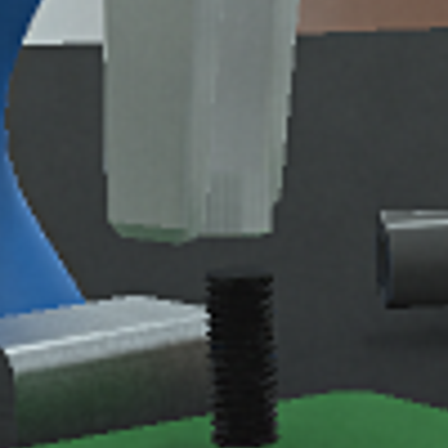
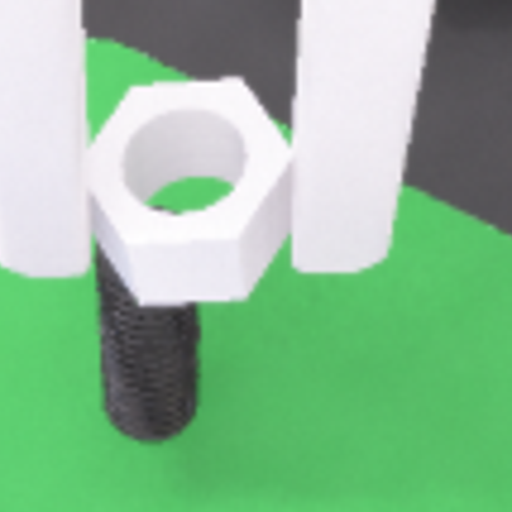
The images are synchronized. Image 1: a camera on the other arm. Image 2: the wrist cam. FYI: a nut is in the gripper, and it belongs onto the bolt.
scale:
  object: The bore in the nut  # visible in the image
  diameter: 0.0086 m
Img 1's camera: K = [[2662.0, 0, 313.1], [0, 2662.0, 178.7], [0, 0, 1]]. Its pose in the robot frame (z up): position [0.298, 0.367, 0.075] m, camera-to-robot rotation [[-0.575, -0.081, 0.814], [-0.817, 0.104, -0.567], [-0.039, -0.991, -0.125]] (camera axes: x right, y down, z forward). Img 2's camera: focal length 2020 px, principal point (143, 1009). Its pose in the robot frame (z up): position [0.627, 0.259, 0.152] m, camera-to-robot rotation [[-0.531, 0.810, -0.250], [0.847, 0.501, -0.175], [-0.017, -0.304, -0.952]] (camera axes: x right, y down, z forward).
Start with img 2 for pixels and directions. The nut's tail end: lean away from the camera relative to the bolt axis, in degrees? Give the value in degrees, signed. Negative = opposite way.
-0.3
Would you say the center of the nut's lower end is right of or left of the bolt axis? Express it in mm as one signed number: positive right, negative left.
3.4
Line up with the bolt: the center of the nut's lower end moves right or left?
left
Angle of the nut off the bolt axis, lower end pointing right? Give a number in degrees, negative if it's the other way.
6.6
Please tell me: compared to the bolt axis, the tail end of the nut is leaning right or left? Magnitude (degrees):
left, 6.6 degrees
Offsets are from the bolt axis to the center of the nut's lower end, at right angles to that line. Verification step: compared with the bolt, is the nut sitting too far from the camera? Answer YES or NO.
NO
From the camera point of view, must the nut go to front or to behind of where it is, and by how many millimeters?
To behind, 2.2 mm
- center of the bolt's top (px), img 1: (237, 271)
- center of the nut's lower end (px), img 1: (205, 233)
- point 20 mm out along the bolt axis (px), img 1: (230, 94)
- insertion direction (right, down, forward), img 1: [0.04, 0.99, 0.13]
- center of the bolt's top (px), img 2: (147, 246)
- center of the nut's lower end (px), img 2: (194, 227)
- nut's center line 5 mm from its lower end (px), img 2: (186, 178)
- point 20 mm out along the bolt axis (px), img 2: (142, 38)
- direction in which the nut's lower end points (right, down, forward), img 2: [0.13, 0.30, 0.95]
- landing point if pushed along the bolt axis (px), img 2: (194, 271)
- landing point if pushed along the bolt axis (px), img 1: (207, 276)
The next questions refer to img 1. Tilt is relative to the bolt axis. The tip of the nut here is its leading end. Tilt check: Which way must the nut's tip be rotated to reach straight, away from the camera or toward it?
The tip must be rotated 6.1° away from the camera.
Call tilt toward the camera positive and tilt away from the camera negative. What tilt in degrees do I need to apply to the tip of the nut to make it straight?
-6.1°
